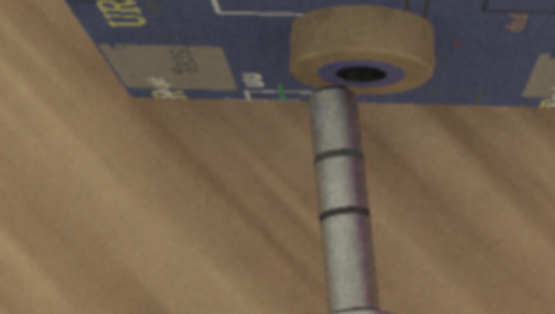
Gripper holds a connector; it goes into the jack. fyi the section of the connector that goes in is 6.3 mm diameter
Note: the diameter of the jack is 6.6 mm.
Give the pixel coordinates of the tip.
(331, 92)
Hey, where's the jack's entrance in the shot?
(361, 74)
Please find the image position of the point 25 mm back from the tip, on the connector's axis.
(351, 280)
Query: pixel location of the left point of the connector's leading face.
(314, 93)
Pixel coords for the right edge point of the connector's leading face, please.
(348, 90)
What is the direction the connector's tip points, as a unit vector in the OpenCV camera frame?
[-0.10, -0.95, 0.30]
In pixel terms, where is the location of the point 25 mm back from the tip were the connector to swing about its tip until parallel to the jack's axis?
(325, 285)
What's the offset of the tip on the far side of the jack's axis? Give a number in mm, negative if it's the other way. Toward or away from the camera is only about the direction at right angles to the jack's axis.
2.5
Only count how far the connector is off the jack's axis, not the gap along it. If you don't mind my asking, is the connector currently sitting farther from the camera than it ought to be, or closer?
farther
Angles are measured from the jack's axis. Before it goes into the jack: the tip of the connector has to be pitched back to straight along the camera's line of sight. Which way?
Toward the lens
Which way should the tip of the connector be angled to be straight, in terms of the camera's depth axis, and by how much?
Toward the camera, 6.2°
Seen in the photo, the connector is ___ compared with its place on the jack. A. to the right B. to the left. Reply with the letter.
B
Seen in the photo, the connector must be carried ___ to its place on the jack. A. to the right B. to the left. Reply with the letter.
A
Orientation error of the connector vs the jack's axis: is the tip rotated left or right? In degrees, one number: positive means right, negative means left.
-7.3
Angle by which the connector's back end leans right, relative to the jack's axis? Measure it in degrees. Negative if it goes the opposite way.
7.3
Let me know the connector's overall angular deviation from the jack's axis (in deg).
9.6°
